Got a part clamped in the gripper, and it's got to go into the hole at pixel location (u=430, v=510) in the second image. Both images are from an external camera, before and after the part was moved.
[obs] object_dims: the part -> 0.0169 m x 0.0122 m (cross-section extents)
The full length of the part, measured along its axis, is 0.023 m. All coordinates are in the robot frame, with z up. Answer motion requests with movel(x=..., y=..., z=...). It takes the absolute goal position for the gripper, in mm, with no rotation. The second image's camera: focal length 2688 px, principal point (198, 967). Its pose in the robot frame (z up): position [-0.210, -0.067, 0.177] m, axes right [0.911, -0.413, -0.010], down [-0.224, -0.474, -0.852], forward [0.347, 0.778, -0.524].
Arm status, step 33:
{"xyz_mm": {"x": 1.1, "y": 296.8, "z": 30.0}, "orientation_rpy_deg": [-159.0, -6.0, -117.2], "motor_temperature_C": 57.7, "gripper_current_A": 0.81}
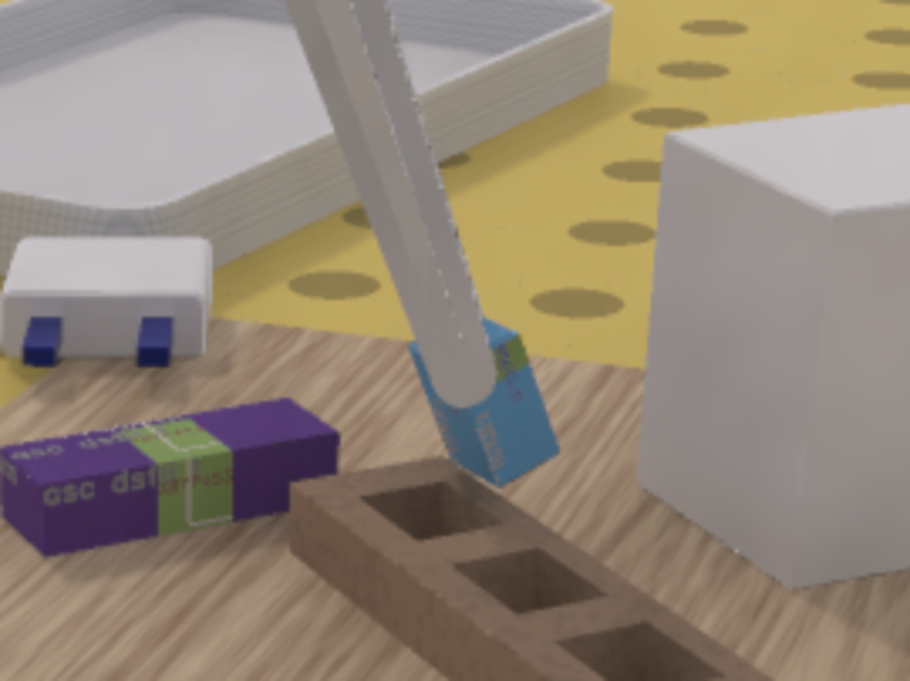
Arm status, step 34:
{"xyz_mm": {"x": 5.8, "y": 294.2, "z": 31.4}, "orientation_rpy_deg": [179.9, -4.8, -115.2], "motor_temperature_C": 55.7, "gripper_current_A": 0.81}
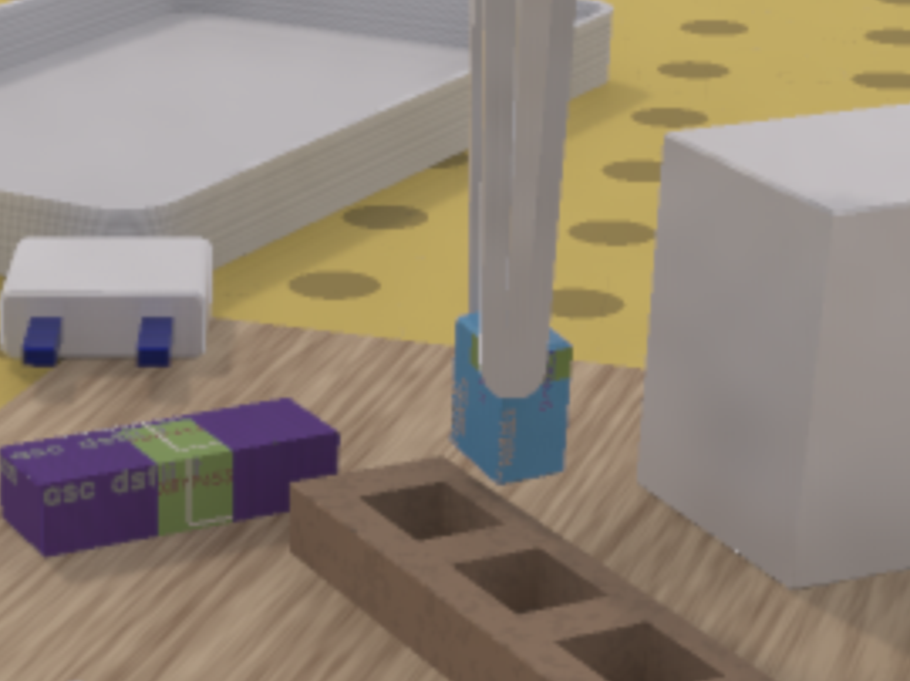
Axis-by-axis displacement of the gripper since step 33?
{"x": 4.7, "y": -2.6, "z": 1.4}

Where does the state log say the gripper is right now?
{"x": 5.8, "y": 294.2, "z": 31.4}

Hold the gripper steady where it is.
movel(x=5.8, y=294.2, z=31.4)
